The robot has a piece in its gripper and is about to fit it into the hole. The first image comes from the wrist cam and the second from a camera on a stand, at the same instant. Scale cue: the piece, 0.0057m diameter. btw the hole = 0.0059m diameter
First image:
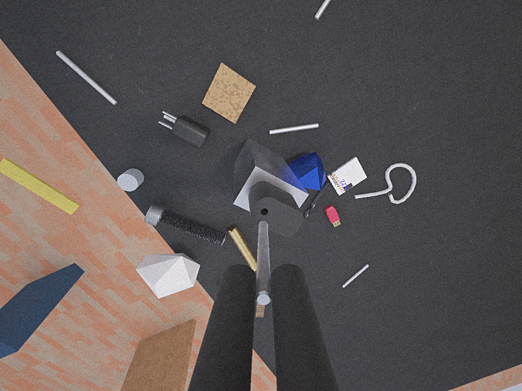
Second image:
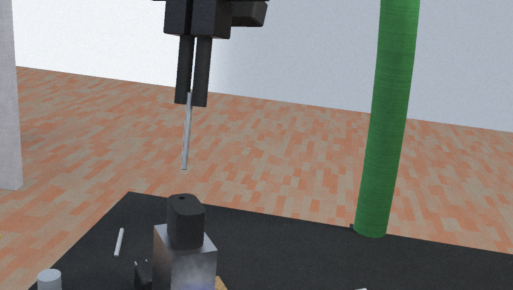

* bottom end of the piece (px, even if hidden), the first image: (263, 224)
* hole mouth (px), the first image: (264, 211)
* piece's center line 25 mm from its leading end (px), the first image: (263, 242)
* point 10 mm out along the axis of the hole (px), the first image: (266, 218)
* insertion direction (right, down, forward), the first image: [-0.12, -0.42, 0.90]
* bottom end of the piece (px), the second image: (183, 169)
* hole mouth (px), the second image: (182, 198)
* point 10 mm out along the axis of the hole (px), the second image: (182, 187)
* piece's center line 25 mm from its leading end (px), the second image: (186, 141)
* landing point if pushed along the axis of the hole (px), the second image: (182, 195)
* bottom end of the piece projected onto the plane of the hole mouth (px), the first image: (259, 206)
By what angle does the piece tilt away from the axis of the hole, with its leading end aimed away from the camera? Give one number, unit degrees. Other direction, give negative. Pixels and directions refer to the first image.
+12
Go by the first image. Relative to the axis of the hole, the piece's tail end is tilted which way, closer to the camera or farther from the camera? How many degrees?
12° closer
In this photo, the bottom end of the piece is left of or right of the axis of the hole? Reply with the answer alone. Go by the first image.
left
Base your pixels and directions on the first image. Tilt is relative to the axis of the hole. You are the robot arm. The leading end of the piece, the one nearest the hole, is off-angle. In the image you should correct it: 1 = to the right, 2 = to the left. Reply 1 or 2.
2
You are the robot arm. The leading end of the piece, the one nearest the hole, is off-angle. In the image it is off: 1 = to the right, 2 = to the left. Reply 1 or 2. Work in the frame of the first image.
1
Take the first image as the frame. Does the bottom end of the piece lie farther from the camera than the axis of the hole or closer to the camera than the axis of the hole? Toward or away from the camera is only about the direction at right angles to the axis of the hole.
closer
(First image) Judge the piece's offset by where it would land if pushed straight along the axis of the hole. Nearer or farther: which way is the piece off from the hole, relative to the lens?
Nearer
